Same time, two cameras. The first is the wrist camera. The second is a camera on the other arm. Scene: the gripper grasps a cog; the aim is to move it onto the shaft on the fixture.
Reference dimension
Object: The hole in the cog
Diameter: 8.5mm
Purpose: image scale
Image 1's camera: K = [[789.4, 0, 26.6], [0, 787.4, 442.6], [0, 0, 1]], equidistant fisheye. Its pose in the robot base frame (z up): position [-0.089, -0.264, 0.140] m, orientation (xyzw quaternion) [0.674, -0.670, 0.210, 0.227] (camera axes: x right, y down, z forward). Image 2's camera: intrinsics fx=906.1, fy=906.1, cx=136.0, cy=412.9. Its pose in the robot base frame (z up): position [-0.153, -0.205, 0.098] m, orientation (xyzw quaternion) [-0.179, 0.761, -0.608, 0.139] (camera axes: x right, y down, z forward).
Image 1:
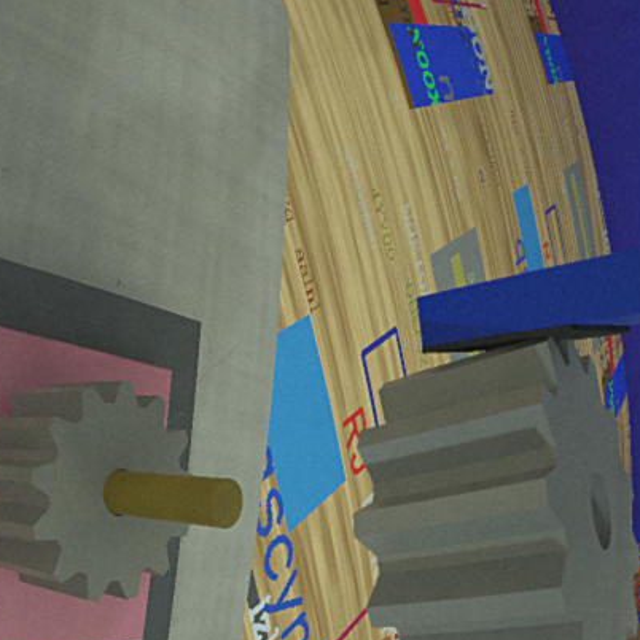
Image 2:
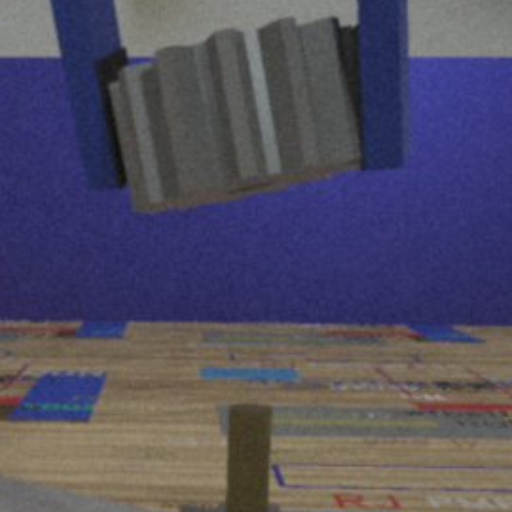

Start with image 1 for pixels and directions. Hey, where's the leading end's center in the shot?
[439, 537]
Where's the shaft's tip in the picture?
[227, 503]
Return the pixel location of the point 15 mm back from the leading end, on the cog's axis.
[553, 519]
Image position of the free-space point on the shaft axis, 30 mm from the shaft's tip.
[397, 520]
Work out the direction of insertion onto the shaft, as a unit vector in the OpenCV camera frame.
[-0.59, -0.02, 0.81]
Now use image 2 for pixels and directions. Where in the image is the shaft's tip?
[250, 407]
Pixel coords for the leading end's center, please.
[251, 187]
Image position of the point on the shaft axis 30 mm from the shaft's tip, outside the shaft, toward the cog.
[256, 241]
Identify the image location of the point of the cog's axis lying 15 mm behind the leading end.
[234, 96]
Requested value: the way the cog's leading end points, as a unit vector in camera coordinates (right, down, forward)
[0.20, 0.97, 0.13]
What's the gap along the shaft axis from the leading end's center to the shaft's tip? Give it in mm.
39.1 mm
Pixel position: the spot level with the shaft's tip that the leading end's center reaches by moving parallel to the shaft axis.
[243, 414]
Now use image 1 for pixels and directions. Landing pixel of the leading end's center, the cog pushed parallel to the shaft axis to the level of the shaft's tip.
[201, 511]
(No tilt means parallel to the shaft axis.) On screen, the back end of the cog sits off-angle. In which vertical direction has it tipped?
Up
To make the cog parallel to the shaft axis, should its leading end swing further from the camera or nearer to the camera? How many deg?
2.5° nearer
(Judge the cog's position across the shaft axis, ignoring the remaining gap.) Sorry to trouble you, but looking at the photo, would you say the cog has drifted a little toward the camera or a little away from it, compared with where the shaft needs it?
toward
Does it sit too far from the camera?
No.
